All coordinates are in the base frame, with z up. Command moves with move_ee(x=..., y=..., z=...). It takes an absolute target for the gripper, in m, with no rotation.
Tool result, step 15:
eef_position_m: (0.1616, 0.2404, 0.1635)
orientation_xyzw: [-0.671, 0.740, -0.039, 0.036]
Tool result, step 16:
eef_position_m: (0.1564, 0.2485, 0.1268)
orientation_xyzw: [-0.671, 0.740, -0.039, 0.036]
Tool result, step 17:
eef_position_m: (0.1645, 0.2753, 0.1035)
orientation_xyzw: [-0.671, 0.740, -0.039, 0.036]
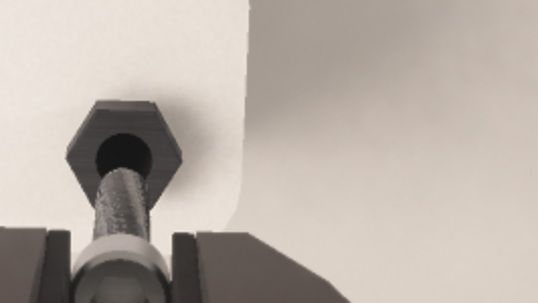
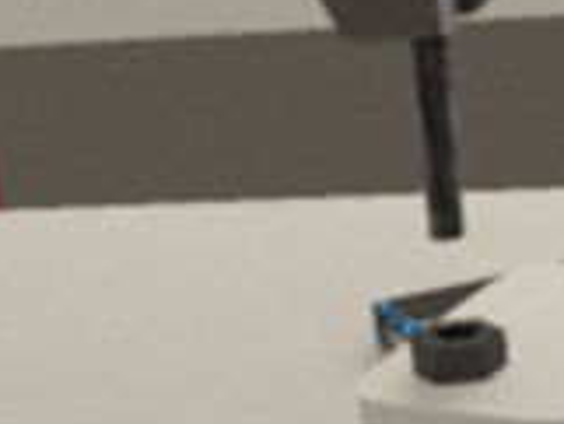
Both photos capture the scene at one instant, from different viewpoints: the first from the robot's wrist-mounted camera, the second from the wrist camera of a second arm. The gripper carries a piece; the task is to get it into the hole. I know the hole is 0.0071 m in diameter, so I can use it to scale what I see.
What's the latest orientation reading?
[-0.671, 0.740, -0.039, 0.036]

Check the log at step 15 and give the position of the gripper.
(0.1616, 0.2404, 0.1635)

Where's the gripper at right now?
(0.1645, 0.2753, 0.1035)
